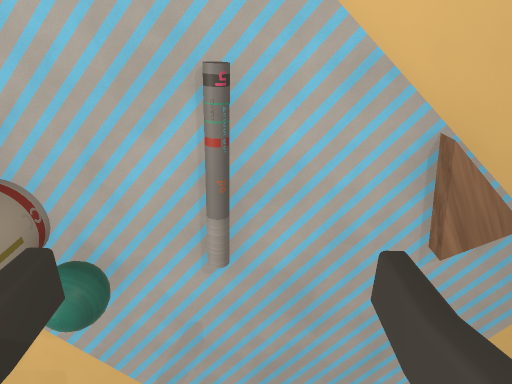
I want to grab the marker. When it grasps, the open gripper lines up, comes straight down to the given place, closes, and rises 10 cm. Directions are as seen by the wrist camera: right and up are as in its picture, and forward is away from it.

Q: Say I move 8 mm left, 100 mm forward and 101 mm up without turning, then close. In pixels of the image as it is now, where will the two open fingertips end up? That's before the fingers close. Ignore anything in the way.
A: [142, 62] and [302, 64]

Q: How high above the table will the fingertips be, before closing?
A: 8 mm

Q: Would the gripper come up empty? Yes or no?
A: No

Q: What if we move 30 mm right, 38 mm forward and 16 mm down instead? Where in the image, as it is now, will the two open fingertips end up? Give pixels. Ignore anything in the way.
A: [186, 291] and [415, 293]

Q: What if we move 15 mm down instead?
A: [59, 325] and [374, 327]
